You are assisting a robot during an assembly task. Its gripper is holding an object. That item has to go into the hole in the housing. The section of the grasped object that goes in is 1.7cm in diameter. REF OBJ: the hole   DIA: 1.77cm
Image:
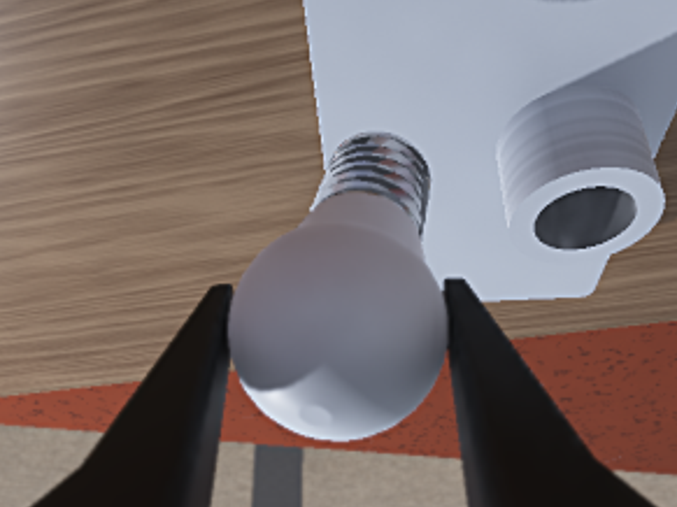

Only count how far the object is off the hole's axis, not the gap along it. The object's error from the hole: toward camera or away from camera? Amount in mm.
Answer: Toward camera, 24 mm.
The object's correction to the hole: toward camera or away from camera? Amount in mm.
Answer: Away from camera, 24 mm.
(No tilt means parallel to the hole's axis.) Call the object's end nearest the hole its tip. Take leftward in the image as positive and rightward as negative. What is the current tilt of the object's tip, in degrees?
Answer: -7°
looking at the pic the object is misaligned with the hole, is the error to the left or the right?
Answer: to the left
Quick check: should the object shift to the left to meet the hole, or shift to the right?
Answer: It should shift to the right.
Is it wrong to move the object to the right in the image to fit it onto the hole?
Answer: No
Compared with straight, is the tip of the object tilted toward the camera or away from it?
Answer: The tip is tilted 16° away from the camera.
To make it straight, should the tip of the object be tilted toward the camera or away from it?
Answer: The tip should be tilted 16° toward the camera.
